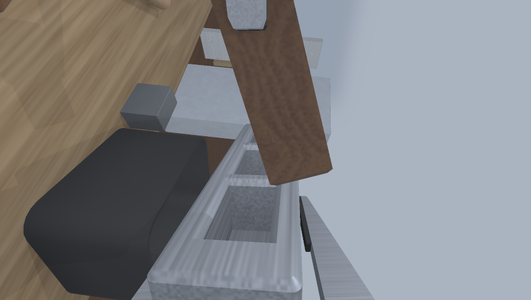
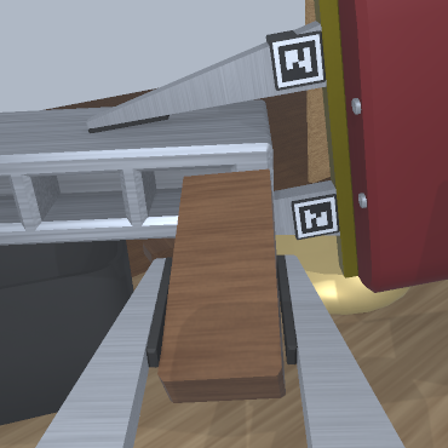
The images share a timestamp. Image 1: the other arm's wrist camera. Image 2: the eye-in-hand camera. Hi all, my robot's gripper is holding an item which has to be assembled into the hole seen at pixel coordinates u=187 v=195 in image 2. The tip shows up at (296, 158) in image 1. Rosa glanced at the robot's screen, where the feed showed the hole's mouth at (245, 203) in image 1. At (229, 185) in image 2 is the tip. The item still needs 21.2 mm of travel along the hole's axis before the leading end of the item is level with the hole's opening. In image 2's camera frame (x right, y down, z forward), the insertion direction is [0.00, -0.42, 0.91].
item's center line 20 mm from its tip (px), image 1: (270, 63)
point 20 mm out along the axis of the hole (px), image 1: (241, 140)
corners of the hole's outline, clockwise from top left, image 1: (228, 180), (276, 182), (268, 237), (202, 233)
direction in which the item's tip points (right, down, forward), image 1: [0.28, 0.91, 0.30]
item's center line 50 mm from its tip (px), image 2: (223, 371)
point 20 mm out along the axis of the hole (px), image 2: (180, 231)
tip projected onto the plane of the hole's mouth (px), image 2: (230, 151)
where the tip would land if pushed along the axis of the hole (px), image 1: (294, 239)
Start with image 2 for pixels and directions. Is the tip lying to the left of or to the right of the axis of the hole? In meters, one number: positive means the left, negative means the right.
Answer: -0.0115
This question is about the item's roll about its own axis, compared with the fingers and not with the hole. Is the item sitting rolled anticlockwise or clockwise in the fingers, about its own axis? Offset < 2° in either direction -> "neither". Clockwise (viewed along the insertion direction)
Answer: anticlockwise
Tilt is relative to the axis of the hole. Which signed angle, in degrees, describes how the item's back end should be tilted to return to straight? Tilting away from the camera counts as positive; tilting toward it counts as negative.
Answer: -15.8°
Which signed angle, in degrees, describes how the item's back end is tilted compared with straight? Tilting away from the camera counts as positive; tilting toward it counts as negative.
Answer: +15.8°
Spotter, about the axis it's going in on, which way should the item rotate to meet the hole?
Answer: Clockwise
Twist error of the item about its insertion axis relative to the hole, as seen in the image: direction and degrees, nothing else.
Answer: counterclockwise 4.2°
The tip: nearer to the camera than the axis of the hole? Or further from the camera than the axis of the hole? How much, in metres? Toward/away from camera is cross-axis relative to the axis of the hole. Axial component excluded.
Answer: nearer, 0.0170 m
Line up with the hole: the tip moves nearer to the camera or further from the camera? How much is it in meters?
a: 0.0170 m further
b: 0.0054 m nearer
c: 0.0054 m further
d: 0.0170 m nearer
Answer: a
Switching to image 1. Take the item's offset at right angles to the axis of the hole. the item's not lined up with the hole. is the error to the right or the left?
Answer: to the right
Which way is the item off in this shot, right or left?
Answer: It's off to the right.
